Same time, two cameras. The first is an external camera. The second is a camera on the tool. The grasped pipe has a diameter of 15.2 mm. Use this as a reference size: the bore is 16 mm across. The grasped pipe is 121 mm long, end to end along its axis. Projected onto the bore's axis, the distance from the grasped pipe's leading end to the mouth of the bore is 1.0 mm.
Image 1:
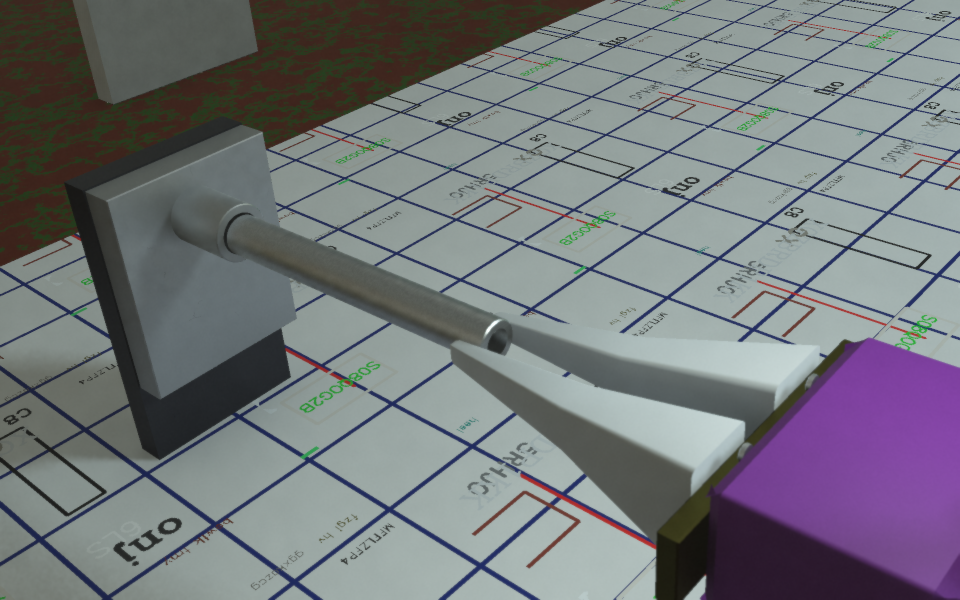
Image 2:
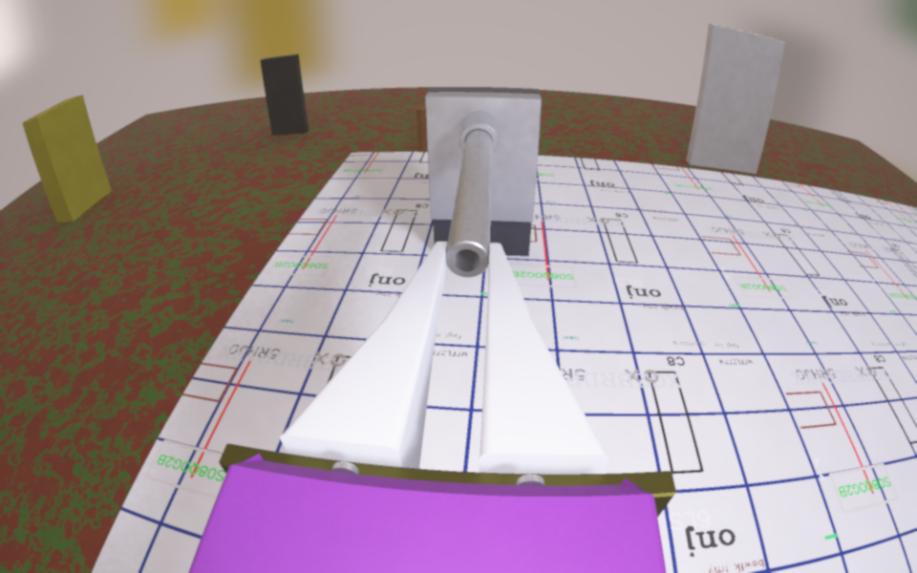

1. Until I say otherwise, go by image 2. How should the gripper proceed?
It's lined up and straight, so push it straight in.
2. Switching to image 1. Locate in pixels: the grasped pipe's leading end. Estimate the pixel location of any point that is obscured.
(243, 234)
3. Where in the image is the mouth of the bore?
(241, 233)
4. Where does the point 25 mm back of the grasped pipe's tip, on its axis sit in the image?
(288, 253)
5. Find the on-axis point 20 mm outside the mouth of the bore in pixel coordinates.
(276, 248)
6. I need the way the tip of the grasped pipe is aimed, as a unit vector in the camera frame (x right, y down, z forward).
[-0.76, -0.30, 0.58]
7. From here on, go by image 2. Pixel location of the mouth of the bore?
(478, 141)
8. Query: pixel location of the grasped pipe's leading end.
(478, 142)
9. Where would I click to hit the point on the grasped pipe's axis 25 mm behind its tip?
(477, 158)
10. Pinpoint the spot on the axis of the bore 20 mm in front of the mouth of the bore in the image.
(477, 153)
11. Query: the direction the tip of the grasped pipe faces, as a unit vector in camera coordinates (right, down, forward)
[0.07, -0.60, 0.79]
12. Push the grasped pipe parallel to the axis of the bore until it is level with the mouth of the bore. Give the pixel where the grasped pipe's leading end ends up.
(478, 142)
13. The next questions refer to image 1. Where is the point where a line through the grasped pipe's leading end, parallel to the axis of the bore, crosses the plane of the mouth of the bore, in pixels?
(242, 233)
